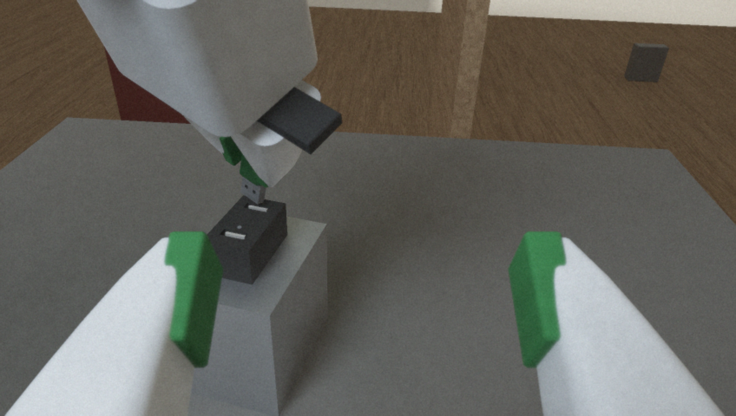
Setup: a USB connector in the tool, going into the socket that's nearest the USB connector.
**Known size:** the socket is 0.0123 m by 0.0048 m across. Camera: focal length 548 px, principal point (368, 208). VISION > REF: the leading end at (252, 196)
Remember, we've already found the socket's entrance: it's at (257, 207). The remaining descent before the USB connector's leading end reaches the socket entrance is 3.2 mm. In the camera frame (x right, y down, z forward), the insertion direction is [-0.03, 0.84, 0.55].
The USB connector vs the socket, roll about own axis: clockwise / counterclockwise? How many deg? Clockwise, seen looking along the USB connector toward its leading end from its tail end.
19 degrees clockwise

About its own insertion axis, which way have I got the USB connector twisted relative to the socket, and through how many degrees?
Clockwise, through 19 degrees.

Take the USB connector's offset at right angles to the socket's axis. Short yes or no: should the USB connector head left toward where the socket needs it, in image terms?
No

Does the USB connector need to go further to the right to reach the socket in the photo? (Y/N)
Y

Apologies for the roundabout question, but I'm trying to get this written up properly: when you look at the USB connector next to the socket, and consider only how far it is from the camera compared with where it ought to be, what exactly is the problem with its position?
It's too far from the camera

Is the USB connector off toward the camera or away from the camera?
away from the camera

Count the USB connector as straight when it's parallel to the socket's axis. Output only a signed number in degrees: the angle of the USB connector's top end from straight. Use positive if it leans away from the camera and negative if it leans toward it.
-6

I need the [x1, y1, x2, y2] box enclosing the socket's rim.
[243, 202, 270, 211]

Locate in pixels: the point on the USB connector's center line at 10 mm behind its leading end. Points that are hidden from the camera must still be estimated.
(254, 180)

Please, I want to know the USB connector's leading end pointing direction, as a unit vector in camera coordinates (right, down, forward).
[-0.24, 0.78, 0.57]

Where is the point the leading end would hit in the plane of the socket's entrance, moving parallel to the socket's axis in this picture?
(252, 202)

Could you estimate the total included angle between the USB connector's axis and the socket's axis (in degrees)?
13
